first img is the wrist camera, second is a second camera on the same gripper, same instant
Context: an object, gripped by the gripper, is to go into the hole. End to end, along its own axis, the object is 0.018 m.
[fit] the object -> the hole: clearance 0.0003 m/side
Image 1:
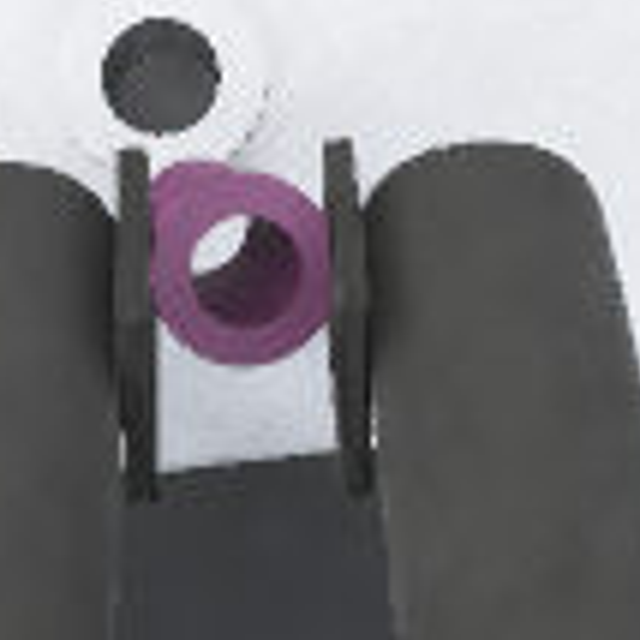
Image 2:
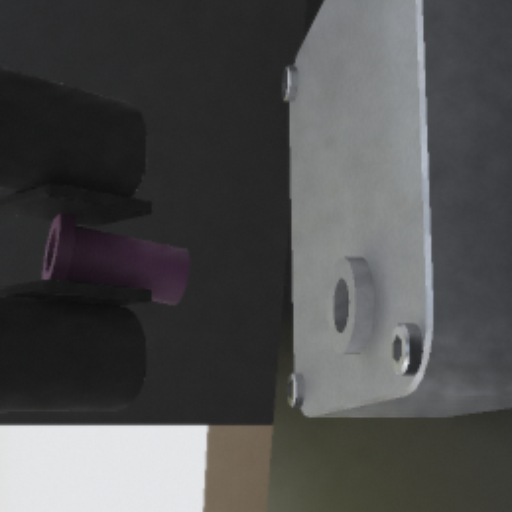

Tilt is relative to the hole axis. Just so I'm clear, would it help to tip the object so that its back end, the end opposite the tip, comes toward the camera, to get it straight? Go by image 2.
No

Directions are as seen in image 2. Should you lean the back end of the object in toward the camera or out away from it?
away

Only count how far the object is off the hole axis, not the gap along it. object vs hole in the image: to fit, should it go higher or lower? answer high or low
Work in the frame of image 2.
low

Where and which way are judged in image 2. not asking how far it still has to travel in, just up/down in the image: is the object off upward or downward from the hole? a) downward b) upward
b

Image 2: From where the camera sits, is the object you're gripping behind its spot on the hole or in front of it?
In front

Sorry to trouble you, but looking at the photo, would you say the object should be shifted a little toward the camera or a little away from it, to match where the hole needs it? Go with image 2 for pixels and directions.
away

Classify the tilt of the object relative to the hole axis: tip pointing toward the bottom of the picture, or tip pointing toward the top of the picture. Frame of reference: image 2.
Down

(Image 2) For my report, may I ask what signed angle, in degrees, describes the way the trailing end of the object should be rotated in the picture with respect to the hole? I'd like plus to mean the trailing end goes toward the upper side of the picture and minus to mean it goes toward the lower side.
-10°
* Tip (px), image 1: [197, 221]
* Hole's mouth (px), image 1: [160, 76]
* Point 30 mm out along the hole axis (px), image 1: [144, 23]
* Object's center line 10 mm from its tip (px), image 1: [223, 248]
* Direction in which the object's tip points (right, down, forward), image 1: [-0.13, -0.14, 0.98]
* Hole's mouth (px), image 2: [341, 305]
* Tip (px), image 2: [179, 277]
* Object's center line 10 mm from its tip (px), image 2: [108, 262]
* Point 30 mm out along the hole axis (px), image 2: [141, 303]
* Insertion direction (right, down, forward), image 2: [1.00, 0.01, 0.08]
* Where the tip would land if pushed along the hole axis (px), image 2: [364, 279]
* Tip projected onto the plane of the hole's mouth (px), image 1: [203, 240]

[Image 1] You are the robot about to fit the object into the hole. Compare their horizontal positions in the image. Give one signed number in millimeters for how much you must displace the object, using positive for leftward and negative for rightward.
+3.0 mm
